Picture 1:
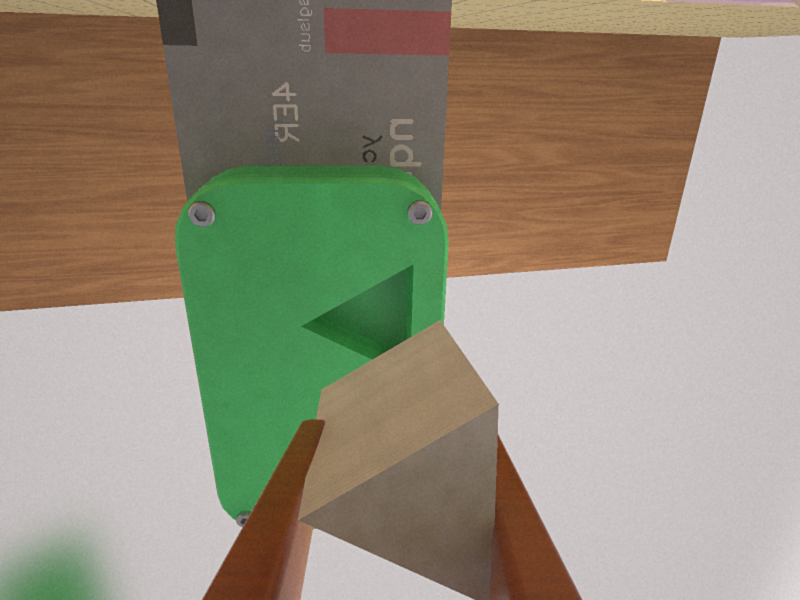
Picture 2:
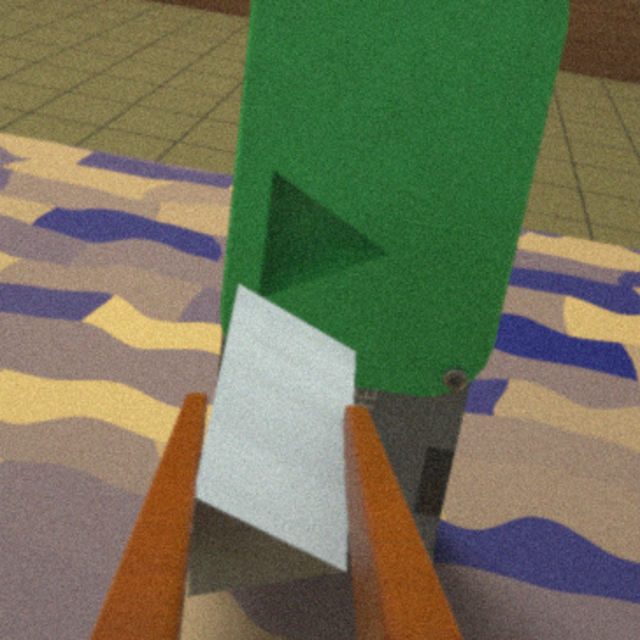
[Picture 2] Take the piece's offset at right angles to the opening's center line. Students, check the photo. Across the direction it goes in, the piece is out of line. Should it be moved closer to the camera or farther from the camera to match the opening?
Closer
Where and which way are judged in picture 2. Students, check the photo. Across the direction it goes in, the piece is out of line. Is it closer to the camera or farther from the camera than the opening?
Farther
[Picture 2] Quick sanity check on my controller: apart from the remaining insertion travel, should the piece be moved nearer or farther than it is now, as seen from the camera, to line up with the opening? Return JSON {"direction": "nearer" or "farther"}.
{"direction": "nearer"}
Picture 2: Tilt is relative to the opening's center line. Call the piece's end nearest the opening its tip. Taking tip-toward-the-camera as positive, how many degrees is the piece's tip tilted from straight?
14 degrees
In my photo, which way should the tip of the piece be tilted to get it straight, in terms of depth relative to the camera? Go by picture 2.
Away from the camera
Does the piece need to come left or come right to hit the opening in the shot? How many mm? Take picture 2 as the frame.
Right, 2.3 mm
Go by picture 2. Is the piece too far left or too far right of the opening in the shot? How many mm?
Left, 2.3 mm
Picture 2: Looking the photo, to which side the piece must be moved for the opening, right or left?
Right
